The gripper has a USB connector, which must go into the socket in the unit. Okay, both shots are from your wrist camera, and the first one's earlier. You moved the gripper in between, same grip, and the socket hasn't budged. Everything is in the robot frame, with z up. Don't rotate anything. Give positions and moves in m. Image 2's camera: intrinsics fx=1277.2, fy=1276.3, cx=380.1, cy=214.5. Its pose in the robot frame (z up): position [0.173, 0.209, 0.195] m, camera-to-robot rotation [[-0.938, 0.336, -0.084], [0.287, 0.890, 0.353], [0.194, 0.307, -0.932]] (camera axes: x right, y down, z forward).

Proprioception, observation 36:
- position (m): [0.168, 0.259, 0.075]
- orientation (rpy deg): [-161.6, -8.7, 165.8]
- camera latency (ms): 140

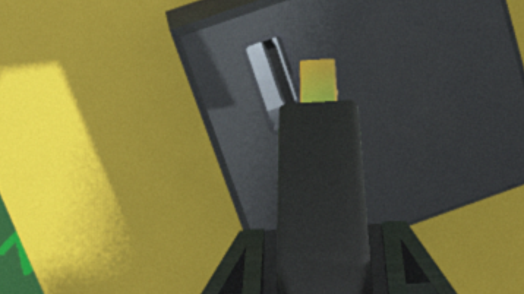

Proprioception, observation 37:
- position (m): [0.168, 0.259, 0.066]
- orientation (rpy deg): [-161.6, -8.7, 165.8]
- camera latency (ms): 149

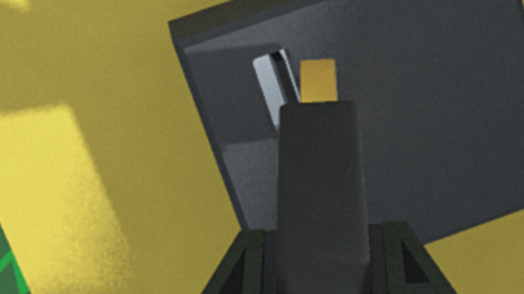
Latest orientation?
[-161.6, -8.7, 165.8]
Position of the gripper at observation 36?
[0.168, 0.259, 0.075]
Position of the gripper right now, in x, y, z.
[0.168, 0.259, 0.066]
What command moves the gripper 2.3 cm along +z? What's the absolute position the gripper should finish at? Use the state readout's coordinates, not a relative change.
[0.168, 0.259, 0.089]
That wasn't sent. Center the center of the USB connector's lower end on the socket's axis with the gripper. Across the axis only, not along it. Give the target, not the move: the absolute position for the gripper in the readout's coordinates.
[0.172, 0.258, 0.066]
